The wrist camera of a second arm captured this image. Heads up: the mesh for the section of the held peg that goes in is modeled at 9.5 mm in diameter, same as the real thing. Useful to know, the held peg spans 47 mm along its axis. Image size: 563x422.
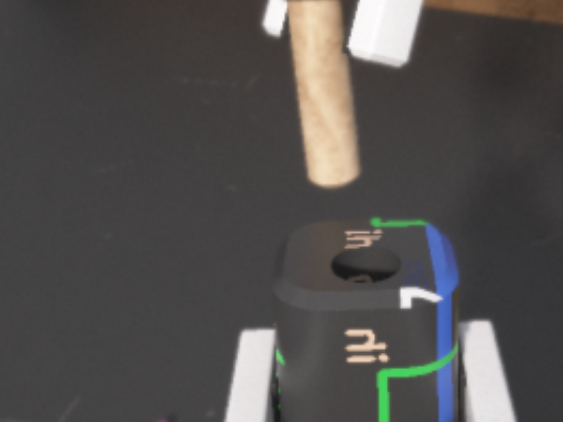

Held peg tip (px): (335, 178)
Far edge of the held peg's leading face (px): (335, 170)
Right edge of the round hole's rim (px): (401, 262)
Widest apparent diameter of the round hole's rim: 71 px
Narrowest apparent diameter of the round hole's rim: 37 px
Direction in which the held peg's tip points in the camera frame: [0.09, 0.96, 0.28]
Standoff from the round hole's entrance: 2.9 mm
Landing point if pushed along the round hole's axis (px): (335, 193)
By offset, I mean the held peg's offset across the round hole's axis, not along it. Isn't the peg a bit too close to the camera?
No
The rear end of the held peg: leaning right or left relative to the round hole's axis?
Left
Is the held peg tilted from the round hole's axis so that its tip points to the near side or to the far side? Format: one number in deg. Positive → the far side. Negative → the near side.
+2
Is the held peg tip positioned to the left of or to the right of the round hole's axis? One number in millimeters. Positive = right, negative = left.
-4.6
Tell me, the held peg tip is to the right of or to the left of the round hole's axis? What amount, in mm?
Left, 4.6 mm
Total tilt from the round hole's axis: 4°
